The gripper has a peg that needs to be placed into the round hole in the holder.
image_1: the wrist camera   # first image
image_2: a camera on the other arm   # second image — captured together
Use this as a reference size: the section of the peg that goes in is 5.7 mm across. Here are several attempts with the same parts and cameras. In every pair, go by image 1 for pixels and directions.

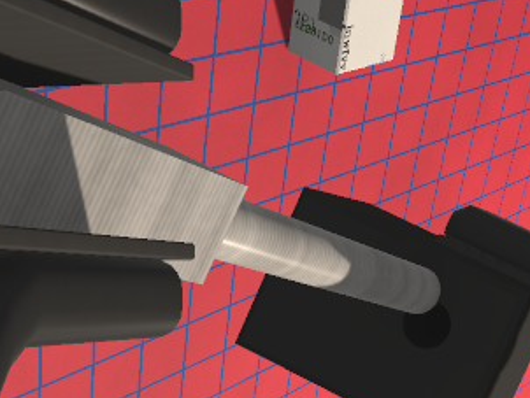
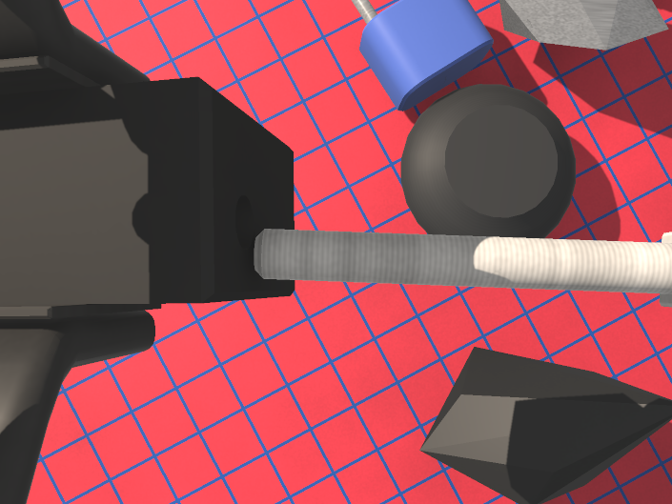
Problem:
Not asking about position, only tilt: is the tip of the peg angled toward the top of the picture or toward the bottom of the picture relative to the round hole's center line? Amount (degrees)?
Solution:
down, 7 degrees
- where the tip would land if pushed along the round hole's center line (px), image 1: (422, 291)
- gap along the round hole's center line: 1 mm

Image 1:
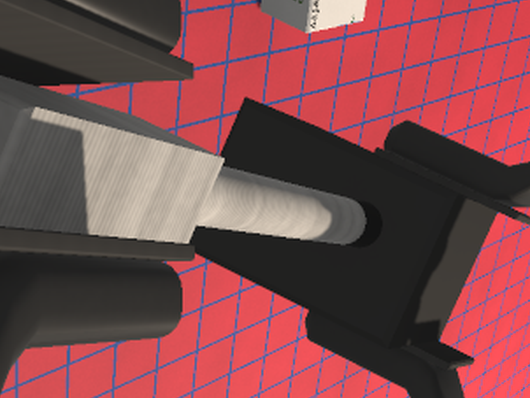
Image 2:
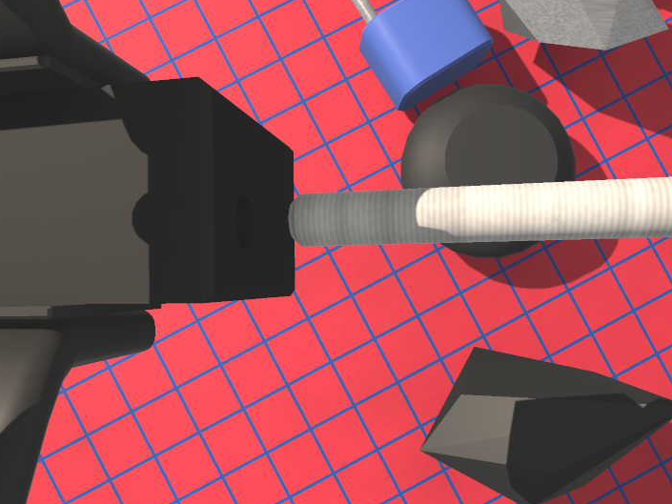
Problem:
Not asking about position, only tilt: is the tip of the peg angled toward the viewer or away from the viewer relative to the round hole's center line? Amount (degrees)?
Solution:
0 degrees
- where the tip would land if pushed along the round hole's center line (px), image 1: (359, 224)
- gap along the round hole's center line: 5 mm

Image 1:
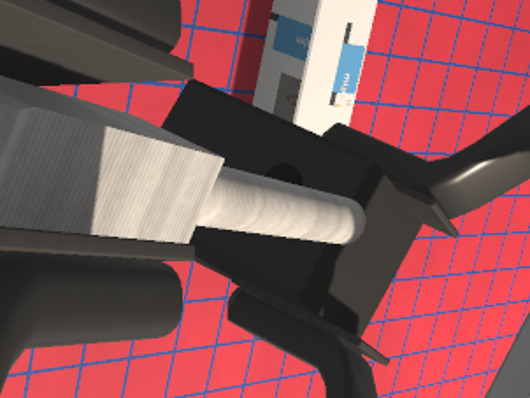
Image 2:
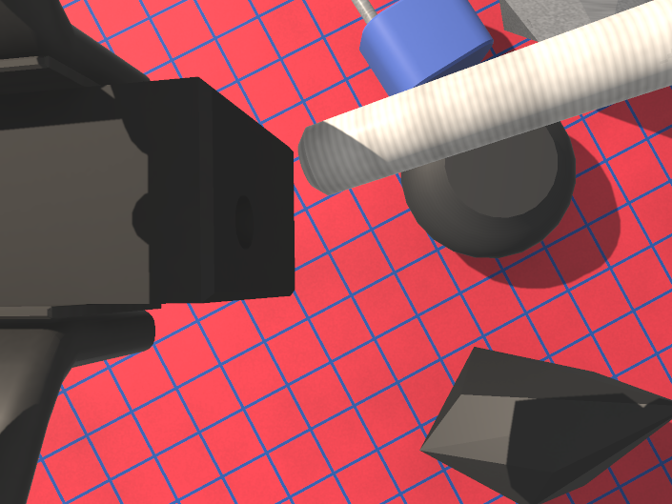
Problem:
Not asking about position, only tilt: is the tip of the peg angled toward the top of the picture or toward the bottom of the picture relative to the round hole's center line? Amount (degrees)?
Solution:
up, 15 degrees
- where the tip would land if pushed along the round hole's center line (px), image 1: (372, 248)
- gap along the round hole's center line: 11 mm
